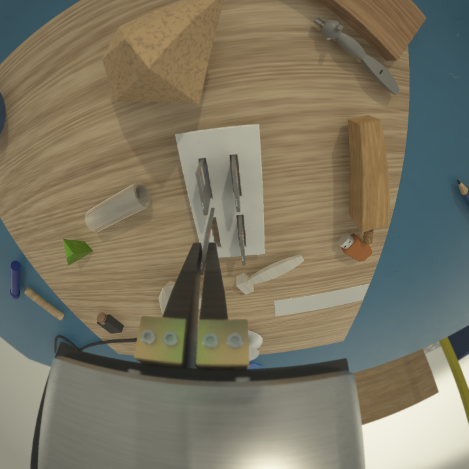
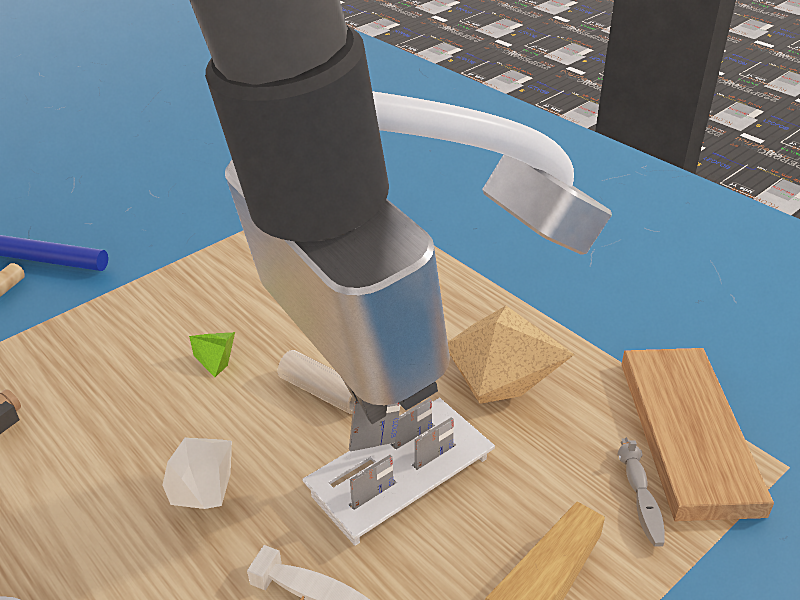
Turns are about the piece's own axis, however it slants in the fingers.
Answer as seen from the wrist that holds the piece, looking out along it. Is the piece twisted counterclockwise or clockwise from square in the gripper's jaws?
clockwise
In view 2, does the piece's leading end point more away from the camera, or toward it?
away
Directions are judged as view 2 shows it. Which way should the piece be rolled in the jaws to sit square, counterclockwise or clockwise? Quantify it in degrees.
12 deg counterclockwise
